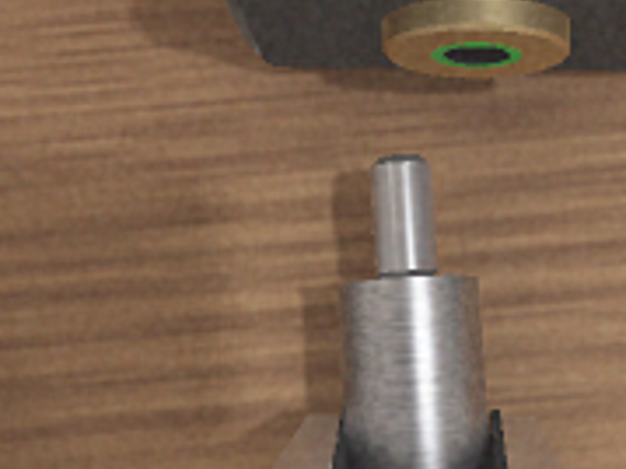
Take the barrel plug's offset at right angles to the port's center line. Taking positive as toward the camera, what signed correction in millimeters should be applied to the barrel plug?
+6.1 mm
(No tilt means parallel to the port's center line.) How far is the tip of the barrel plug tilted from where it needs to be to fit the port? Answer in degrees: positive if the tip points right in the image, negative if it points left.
-4°
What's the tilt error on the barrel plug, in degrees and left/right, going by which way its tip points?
4° left
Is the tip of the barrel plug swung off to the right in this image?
No.
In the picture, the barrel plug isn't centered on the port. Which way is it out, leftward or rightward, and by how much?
Leftward, 6.5 mm
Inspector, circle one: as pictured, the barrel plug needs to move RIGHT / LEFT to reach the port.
Right
